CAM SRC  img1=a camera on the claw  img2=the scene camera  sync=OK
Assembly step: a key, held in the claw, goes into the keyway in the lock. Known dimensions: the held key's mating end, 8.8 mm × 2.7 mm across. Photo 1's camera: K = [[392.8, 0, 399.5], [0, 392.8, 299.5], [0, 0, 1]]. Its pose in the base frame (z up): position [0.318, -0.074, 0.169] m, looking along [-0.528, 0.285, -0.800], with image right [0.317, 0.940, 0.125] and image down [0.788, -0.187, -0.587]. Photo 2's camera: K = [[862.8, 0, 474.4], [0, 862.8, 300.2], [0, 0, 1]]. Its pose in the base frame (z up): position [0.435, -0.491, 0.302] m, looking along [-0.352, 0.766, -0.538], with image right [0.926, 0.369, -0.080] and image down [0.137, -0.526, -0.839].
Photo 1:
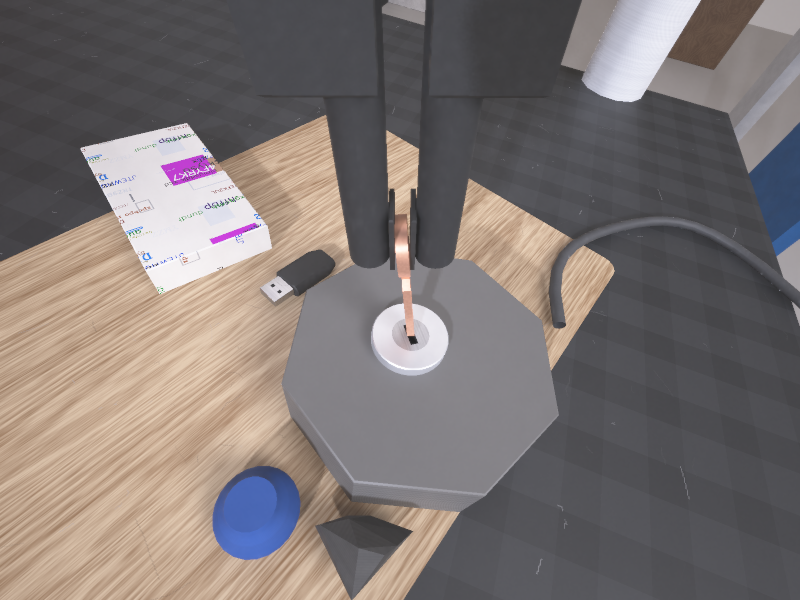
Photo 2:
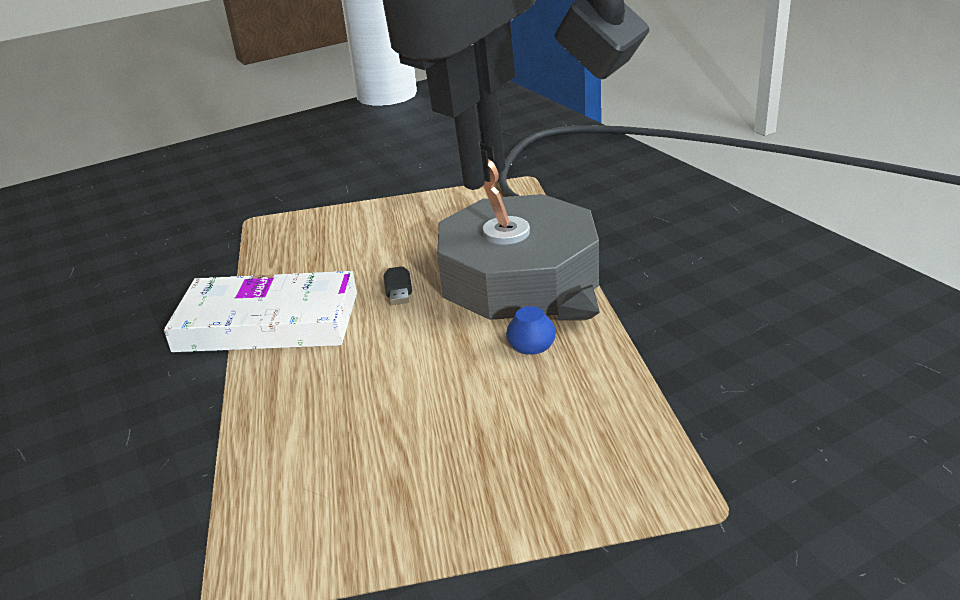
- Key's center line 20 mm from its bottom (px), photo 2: (495, 200)
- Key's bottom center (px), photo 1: (410, 333)
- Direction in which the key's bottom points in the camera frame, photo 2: [0.34, 0.77, 0.54]
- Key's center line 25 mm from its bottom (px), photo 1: (406, 285)
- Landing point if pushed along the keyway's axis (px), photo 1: (410, 334)
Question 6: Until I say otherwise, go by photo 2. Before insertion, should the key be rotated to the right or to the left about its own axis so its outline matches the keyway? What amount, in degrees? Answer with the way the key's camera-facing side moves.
19° right
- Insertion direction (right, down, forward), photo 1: [-0.13, 0.59, 0.80]
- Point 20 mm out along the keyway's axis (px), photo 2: (503, 198)
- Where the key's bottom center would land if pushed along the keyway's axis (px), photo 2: (505, 226)
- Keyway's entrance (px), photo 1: (410, 334)
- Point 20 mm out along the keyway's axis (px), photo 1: (419, 304)
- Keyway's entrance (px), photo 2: (505, 226)
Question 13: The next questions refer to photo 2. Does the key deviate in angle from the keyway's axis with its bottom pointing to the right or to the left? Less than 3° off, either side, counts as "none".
Right
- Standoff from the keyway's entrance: 0.7 mm
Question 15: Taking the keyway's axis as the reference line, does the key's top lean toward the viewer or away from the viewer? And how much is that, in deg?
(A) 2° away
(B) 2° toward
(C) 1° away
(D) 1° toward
B
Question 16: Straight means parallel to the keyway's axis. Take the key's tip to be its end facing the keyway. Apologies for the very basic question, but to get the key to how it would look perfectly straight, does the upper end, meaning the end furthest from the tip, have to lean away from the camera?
Yes
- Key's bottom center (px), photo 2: (505, 225)
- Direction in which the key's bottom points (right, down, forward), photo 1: [0.08, 0.72, 0.69]
